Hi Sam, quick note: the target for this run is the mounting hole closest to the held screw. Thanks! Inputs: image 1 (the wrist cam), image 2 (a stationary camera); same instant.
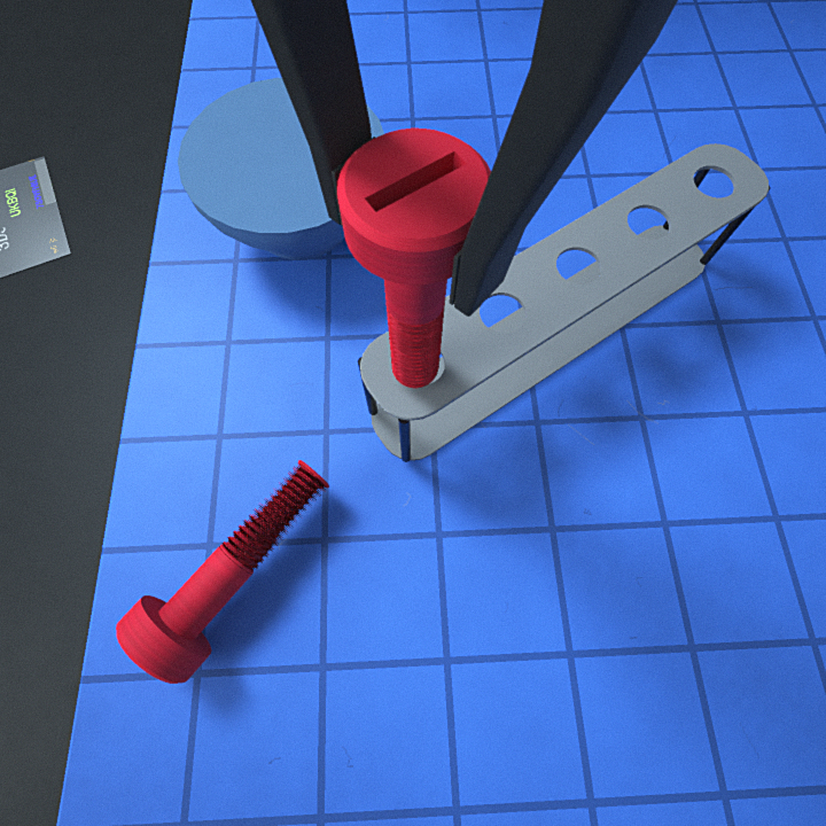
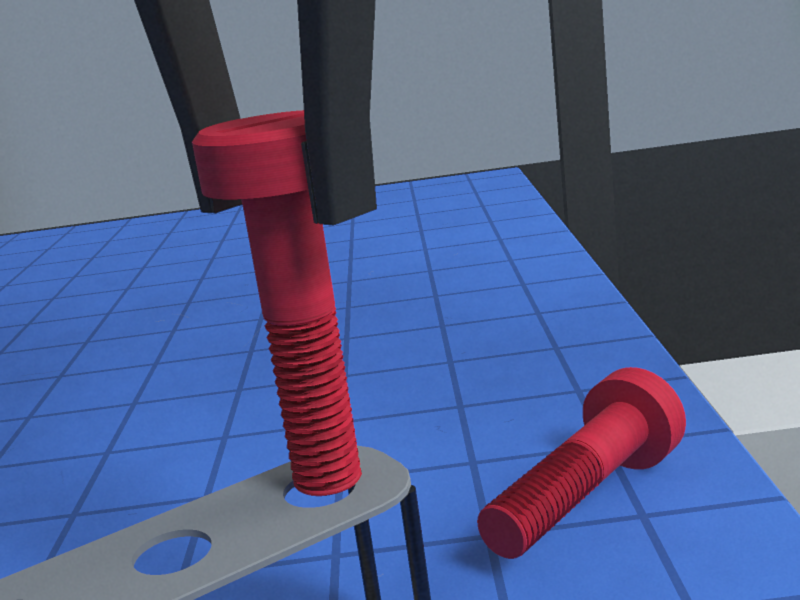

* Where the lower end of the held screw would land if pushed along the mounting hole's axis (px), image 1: [415, 368]
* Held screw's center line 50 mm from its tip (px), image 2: [299, 313]
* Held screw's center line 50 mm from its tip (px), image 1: [415, 300]
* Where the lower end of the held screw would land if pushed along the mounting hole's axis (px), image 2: [328, 482]
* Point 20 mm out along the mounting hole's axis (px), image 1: [421, 339]
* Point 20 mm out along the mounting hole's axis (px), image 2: [308, 423]
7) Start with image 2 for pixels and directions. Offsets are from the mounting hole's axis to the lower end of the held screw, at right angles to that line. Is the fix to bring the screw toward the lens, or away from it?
Toward the lens, 2.2 mm.
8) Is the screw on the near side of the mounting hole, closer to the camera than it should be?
No
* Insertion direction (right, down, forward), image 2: [0.13, 0.94, 0.32]
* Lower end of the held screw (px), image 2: [327, 479]
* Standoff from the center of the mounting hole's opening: 0.10 cm
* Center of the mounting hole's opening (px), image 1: [420, 363]
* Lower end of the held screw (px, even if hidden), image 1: [415, 367]
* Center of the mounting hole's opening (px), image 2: [319, 488]
